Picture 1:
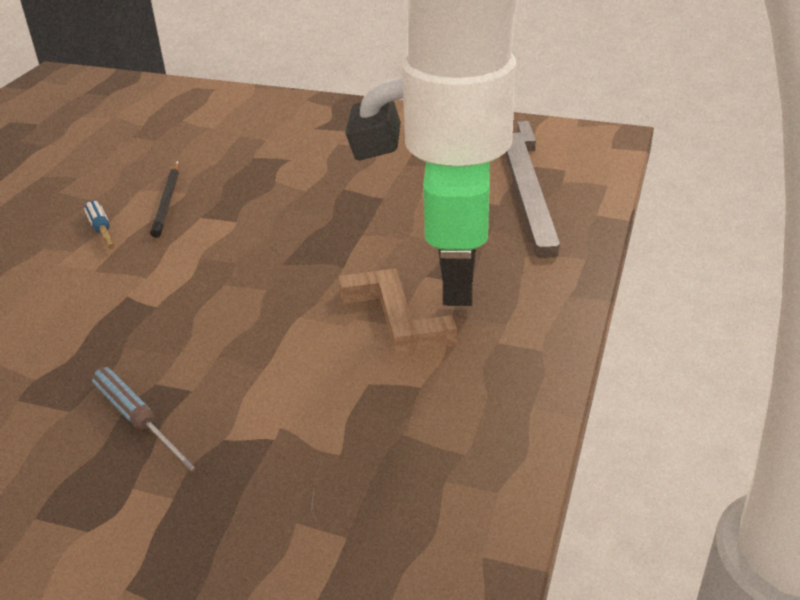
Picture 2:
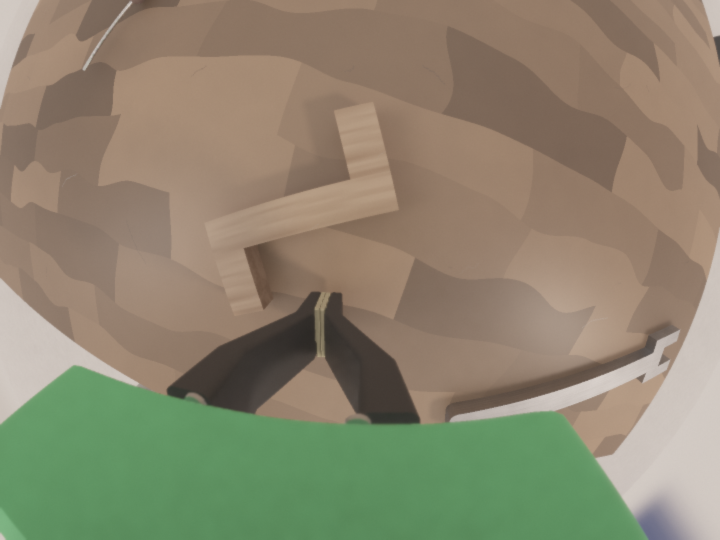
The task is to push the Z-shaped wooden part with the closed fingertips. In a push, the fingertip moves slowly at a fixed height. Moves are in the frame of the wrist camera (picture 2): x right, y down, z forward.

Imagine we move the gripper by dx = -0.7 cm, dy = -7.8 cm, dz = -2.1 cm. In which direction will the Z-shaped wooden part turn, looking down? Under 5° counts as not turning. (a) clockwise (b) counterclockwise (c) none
b

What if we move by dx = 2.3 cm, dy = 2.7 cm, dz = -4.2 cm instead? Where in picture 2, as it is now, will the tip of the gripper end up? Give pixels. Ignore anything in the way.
(380, 405)
